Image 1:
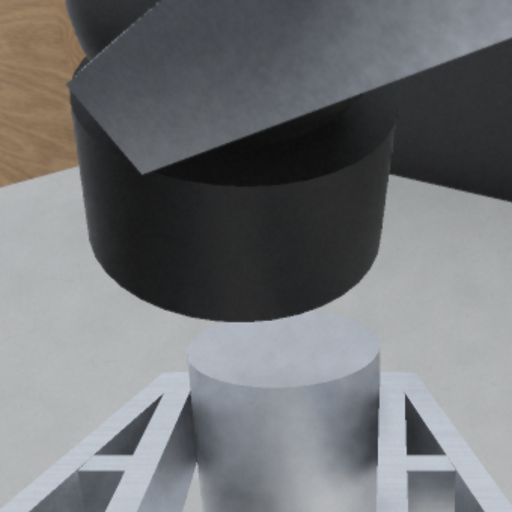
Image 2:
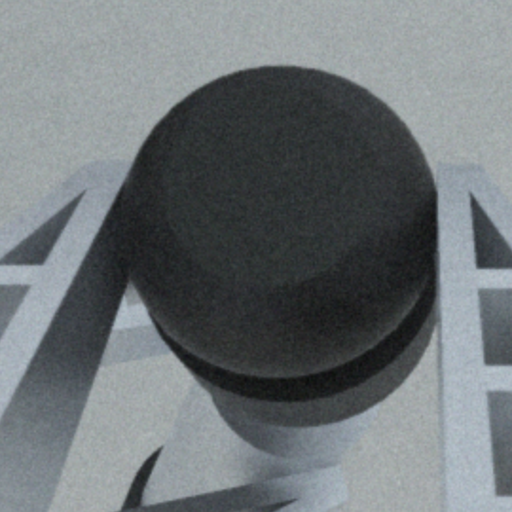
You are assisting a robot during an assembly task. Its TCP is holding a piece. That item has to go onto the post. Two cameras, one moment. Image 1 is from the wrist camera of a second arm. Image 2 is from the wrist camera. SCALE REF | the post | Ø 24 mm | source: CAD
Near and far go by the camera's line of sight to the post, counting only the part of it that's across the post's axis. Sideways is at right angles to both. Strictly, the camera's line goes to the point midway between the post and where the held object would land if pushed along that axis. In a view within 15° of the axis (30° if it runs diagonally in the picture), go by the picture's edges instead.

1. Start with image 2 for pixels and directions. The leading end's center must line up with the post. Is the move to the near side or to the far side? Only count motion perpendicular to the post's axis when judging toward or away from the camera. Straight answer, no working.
near side
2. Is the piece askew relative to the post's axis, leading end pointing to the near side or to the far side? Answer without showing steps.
far side
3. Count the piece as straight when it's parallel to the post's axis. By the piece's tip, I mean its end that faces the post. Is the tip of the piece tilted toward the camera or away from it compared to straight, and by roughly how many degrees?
Away from the camera, 19°
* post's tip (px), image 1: (284, 346)
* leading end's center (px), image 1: (237, 225)
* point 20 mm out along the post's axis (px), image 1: (276, 188)
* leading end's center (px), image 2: (304, 290)
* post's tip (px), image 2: (296, 371)
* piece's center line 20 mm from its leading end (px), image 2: (289, 243)
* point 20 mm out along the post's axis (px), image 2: (336, 307)
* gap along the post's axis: 16 mm
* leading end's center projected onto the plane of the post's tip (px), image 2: (275, 343)
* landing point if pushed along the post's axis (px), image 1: (246, 352)
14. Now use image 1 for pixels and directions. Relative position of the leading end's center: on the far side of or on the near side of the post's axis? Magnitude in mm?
near side, 1 mm
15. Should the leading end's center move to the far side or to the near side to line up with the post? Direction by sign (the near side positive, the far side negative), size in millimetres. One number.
-1
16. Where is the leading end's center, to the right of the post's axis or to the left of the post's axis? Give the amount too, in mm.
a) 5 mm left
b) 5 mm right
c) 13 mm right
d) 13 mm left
a
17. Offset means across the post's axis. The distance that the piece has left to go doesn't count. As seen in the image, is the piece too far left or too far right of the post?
Too far left
